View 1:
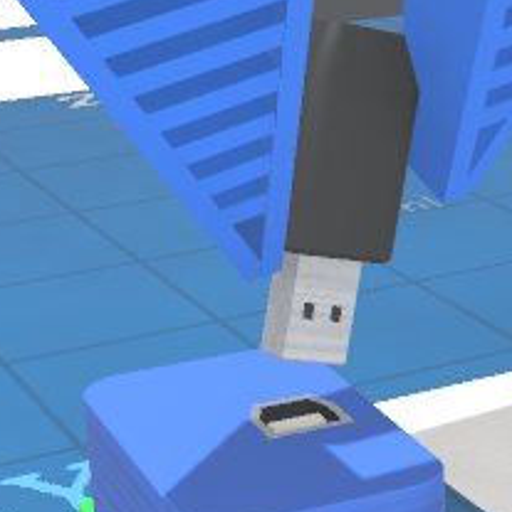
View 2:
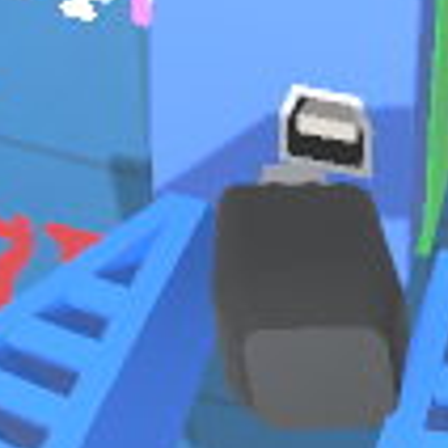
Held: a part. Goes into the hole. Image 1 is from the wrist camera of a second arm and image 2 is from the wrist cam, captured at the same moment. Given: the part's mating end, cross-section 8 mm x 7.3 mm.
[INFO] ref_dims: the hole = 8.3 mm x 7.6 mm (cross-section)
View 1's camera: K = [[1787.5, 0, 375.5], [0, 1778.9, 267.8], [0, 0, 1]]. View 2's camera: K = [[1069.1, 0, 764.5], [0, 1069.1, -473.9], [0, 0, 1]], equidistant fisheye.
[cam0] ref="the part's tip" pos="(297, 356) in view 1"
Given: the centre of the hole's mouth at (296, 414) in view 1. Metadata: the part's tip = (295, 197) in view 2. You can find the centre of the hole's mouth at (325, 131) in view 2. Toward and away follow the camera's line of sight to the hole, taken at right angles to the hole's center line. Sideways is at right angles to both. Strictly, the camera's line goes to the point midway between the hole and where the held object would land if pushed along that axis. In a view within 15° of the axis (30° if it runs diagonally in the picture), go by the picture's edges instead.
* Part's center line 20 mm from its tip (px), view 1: (327, 180)
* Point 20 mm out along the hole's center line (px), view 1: (288, 250)
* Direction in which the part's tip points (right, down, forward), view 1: [-0.17, 0.98, 0.08]
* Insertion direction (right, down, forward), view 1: [0.03, 0.95, 0.32]
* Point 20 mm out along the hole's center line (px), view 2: (277, 215)
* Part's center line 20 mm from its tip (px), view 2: (305, 280)
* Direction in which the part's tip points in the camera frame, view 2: [-0.44, 0.23, 0.87]
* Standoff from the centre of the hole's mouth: 8.9 mm
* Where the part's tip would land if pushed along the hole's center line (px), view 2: (314, 161)
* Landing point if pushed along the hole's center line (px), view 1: (300, 429)
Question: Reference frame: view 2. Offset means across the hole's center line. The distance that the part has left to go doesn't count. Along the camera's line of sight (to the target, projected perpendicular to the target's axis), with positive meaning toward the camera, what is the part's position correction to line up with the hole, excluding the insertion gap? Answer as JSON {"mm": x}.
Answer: {"mm": 4.2}
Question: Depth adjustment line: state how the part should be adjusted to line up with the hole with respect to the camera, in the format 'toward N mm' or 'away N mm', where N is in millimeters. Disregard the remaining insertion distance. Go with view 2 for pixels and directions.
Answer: toward 4.2 mm
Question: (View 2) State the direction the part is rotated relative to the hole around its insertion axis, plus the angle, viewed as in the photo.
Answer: counterclockwise, 6°
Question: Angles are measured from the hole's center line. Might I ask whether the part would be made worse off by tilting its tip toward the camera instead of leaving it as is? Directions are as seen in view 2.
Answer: No
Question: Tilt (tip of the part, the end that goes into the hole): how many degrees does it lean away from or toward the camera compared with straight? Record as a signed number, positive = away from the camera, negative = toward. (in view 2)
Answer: 14°
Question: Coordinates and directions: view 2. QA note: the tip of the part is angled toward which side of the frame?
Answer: Left
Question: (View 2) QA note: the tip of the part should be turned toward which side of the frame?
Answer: Right
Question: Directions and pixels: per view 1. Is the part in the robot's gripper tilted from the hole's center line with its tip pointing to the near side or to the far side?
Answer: Near side
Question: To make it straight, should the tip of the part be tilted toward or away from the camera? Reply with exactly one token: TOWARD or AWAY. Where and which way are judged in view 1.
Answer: AWAY
